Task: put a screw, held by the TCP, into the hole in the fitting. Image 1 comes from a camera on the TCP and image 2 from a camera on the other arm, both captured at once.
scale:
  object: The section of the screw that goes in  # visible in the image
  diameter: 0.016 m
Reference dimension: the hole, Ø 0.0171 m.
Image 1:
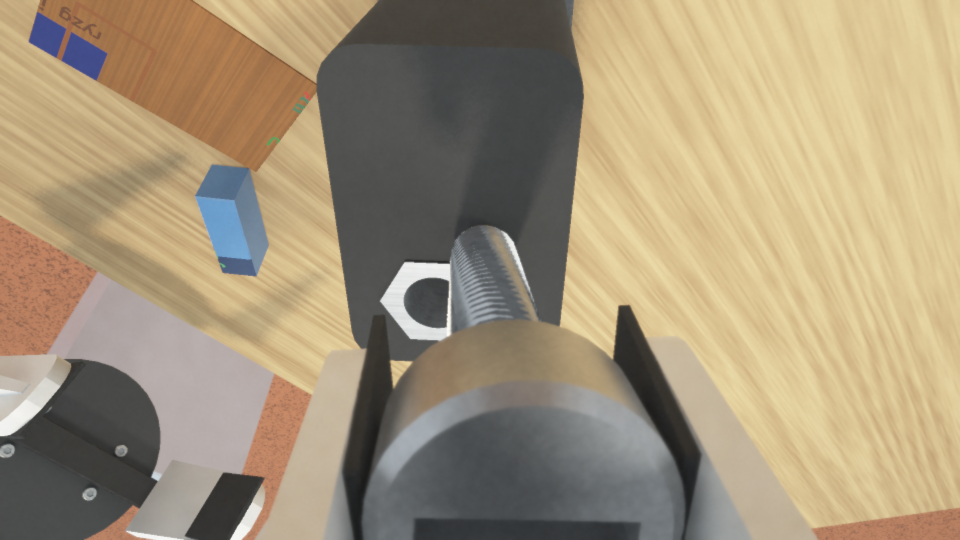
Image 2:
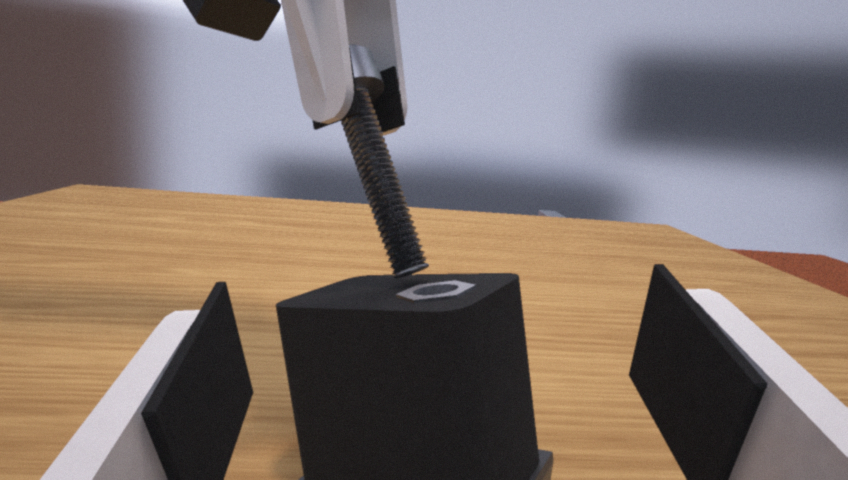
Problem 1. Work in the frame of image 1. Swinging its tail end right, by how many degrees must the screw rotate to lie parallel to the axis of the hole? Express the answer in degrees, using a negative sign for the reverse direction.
-3
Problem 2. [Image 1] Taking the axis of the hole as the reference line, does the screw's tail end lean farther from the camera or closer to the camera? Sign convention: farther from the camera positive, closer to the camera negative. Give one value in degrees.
-19
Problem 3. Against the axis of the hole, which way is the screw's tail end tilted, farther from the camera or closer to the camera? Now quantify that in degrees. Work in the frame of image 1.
closer, 19°
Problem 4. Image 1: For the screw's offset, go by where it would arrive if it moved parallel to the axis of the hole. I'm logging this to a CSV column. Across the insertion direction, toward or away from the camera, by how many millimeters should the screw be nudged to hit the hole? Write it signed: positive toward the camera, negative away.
-20.1
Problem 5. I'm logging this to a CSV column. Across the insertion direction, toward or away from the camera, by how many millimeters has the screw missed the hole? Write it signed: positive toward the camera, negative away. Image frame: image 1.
20.1
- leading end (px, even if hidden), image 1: (483, 255)
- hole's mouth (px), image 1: (435, 303)
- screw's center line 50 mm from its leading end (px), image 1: (495, 337)
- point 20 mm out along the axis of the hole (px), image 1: (424, 355)
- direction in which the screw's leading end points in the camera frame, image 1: [-0.04, -0.29, 0.96]
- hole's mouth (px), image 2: (435, 289)
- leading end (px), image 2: (411, 272)
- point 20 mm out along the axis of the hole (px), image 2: (428, 236)
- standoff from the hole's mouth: 3.9 mm
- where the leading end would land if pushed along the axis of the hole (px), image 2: (413, 281)
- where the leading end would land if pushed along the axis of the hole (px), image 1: (484, 246)
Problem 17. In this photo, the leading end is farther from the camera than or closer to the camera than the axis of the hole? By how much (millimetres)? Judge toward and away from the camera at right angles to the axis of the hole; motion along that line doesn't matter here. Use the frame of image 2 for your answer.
farther, 20.8 mm
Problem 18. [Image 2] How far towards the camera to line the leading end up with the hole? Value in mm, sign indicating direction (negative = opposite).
20.8
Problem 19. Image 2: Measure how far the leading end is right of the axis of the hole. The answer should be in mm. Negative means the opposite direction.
-8.3
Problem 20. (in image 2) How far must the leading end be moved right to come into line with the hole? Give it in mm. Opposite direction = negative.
8.3
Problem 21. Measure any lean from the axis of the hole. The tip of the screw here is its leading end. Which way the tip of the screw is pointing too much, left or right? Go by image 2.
It points too much to the right.
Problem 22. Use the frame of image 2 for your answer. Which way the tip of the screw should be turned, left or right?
It should be turned to the left.
